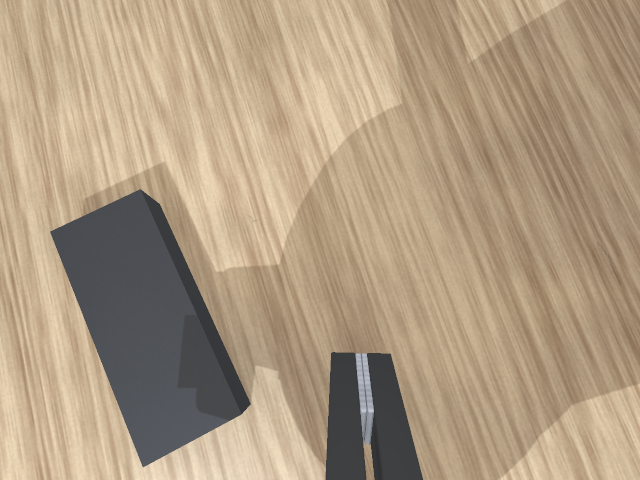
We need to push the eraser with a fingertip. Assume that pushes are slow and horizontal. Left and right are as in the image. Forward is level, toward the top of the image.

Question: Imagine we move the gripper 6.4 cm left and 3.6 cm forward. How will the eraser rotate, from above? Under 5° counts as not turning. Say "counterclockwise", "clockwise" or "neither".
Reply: counterclockwise

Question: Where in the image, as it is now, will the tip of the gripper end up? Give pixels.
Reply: (110, 225)

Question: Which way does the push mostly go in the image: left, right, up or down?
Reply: left

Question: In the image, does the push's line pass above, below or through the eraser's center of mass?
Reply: Above it
